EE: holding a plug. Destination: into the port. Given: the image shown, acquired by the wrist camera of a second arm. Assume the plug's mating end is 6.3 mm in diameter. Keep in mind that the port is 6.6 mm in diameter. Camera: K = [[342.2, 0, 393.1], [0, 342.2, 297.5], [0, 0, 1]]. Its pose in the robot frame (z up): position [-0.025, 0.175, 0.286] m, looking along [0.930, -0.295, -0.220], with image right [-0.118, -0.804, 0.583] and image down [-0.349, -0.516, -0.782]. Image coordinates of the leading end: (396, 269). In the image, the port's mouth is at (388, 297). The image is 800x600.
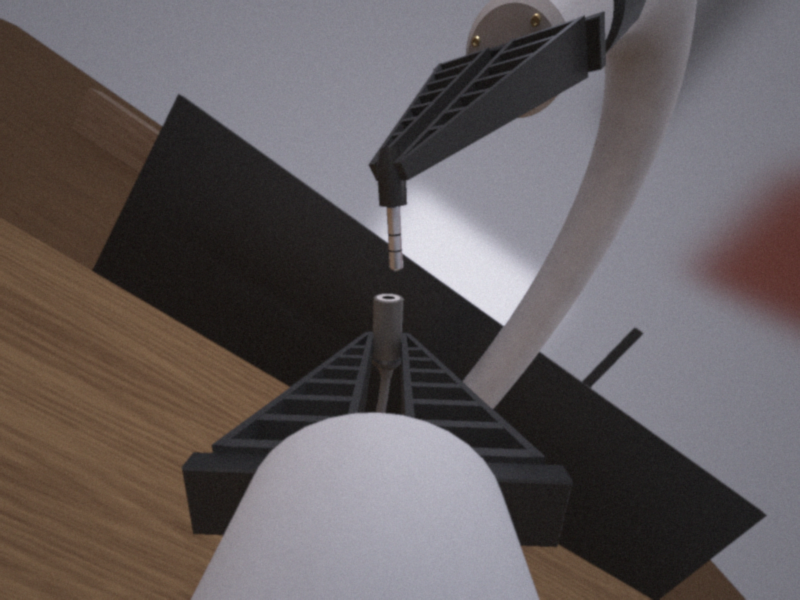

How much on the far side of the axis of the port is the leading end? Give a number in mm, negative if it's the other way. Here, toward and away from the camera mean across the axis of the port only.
-0.7

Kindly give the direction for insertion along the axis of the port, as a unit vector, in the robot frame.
[-0.06, -0.55, -0.83]

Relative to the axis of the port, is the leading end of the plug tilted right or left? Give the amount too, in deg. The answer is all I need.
5 degrees right

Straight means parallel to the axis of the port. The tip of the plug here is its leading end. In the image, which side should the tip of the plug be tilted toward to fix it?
Left

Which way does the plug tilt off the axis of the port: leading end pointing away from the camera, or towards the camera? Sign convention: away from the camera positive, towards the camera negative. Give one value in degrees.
6

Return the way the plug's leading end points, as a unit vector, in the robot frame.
[0.04, -0.63, -0.77]

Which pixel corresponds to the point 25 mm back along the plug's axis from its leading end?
(393, 216)

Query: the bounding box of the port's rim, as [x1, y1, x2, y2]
[381, 295, 395, 299]

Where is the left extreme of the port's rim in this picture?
(381, 297)

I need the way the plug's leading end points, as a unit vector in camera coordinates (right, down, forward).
[0.05, 0.92, 0.39]

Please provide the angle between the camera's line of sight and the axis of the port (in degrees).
73

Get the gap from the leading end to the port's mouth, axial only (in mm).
14.7

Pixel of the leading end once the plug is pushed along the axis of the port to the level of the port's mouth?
(395, 298)
